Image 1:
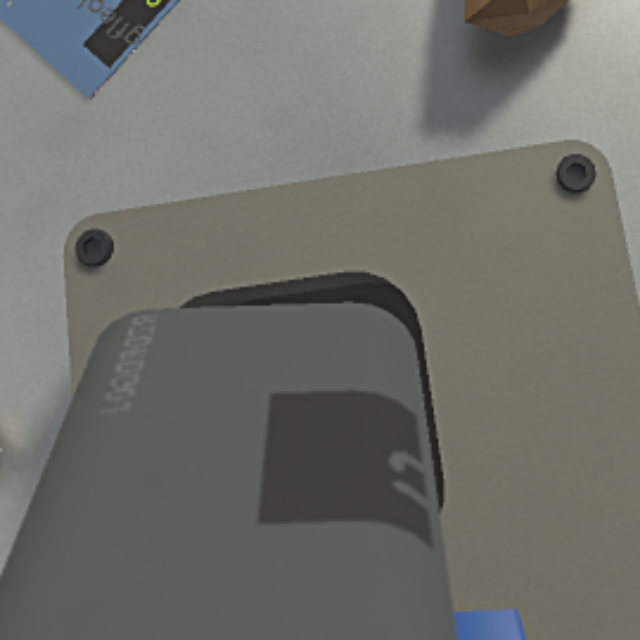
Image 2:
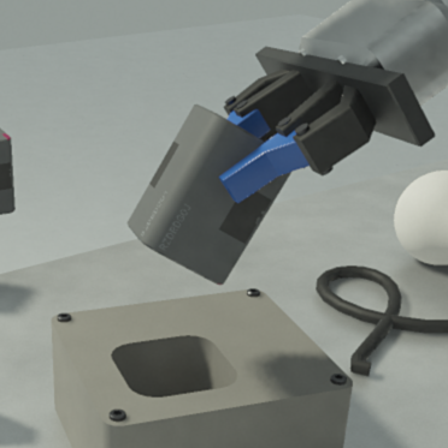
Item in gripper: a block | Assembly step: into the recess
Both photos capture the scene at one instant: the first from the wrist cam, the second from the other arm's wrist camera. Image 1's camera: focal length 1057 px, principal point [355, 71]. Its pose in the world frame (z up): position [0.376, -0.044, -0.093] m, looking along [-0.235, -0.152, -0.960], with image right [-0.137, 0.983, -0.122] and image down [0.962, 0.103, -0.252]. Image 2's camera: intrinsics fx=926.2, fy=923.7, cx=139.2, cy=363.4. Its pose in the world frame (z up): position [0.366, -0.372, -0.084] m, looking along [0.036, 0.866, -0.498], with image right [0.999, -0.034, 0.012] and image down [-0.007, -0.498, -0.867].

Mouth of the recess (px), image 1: [294, 422]
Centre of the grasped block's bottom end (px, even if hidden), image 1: [259, 444]
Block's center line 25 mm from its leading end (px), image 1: [240, 621]
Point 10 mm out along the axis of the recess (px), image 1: [281, 427]
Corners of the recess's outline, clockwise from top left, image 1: [147, 301], [411, 261], [455, 555], [171, 591]
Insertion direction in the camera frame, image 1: [0.12, 0.25, 0.96]
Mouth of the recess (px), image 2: [173, 364]
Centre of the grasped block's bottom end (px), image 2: [173, 254]
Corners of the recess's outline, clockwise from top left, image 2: [104, 346], [205, 332], [246, 383], [137, 401]
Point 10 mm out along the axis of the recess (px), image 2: [174, 341]
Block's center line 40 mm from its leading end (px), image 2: [232, 155]
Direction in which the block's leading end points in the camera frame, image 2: [-0.50, 0.83, 0.23]
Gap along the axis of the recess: 43.2 mm
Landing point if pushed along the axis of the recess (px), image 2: [170, 359]
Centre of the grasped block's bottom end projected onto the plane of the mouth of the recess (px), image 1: [319, 419]

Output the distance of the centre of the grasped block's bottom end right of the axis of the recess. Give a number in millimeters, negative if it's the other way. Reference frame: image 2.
-1.3

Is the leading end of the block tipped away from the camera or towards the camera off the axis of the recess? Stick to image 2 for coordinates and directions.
Towards

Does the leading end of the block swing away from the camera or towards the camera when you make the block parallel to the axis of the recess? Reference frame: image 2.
Away

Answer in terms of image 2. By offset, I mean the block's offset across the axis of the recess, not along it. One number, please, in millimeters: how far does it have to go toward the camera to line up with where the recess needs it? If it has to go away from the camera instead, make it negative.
+3.7 mm

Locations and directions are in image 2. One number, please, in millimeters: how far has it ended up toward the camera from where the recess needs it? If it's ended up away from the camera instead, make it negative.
-3.7 mm

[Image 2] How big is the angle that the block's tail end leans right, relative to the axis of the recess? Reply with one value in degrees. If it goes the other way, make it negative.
+28

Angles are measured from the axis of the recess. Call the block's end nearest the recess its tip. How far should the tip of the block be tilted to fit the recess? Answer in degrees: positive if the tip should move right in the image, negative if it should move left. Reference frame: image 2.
+28°

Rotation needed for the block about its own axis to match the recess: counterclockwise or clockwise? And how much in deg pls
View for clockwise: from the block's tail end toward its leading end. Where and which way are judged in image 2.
Counterclockwise, 8°

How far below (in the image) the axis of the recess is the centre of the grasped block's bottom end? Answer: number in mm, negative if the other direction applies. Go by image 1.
-0.5

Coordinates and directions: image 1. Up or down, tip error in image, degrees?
Up 31°

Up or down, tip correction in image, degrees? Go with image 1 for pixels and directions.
Down 31°

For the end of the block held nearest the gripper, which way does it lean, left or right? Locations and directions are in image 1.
right
